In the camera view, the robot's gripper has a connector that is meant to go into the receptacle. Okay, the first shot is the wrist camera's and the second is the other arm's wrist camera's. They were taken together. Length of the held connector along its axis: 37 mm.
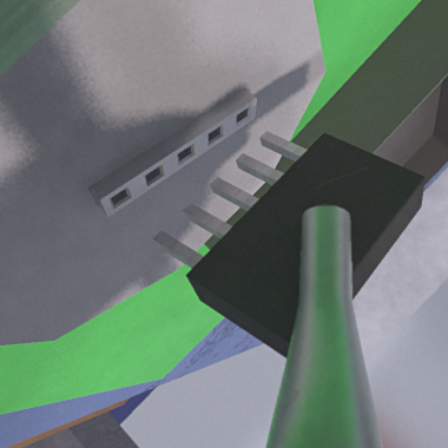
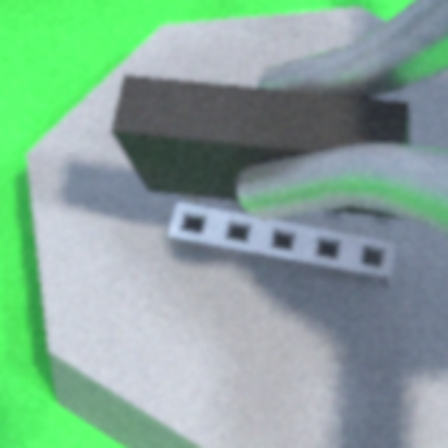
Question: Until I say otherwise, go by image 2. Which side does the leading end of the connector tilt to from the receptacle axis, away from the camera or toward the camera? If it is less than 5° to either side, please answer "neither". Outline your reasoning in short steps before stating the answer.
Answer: Leading end at x=288, y=208
30 mm back along its center line: x=265, y=136
If it were straight, that would be at x=304, y=86
The difference has a component of 46.7 px toward the camera
At about 5.11 px/mm, that's 46.7 / 5.11 = 9.1 mm
Its rear end leans asin(9.1 / 30) = 18° that way, so its leading end points away from the camera
Answer: away

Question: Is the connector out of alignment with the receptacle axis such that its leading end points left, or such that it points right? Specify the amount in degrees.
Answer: right, 9°

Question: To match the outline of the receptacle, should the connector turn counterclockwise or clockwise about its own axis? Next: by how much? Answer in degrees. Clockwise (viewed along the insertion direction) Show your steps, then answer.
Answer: Across its leading end, its midline runs from x=189, y=197 to x=389, y=219
Matched to the receptacle, that would run from x=189, y=196 to x=389, y=220
So it's rolled about 1° counterclockwise
Answer: clockwise, 1°

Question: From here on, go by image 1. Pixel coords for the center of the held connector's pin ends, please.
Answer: x=215, y=184

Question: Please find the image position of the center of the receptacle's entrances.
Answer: x=186, y=154

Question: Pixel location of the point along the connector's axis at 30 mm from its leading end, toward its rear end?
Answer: x=335, y=249

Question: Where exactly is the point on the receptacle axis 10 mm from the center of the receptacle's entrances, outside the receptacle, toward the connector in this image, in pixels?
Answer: x=218, y=186

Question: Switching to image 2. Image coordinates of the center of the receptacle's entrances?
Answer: x=283, y=239

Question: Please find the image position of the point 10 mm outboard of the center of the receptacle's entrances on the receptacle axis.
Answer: x=287, y=205

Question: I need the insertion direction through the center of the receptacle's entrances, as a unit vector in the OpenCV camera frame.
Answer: [-0.11, 0.61, 0.78]

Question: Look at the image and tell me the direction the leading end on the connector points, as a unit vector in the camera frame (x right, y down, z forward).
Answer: [0.07, 0.36, 0.93]

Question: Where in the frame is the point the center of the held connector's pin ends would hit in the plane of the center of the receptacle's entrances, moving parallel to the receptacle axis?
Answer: x=284, y=239

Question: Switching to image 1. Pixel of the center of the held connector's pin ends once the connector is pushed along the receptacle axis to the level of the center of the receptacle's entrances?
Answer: x=185, y=155
